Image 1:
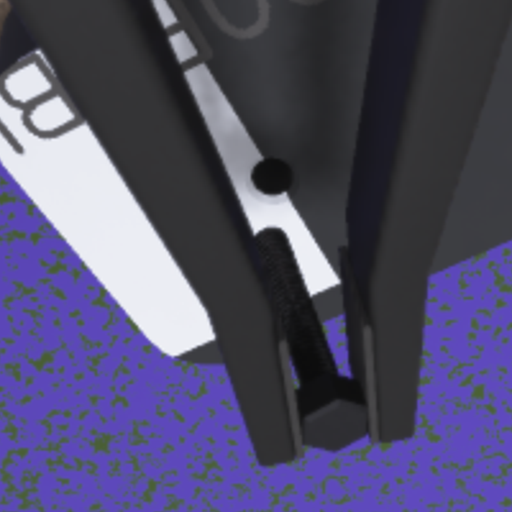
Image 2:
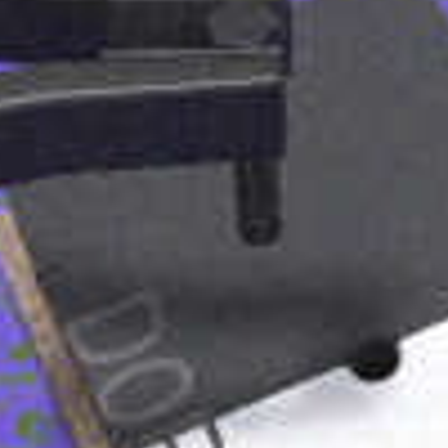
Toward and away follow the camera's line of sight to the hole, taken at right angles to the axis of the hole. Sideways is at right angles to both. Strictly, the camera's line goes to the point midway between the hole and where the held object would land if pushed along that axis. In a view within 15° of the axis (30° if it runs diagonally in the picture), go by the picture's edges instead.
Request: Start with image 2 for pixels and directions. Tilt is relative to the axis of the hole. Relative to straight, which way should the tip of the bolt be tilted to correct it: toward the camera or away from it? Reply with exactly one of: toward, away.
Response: away

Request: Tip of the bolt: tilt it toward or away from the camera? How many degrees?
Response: Away, 9°

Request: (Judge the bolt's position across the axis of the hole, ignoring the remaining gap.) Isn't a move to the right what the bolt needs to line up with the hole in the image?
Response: Yes

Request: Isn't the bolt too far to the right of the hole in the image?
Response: No

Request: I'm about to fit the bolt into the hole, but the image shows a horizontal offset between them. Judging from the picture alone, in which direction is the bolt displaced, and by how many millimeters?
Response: Left, 8.6 mm.

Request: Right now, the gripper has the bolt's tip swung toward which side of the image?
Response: Left
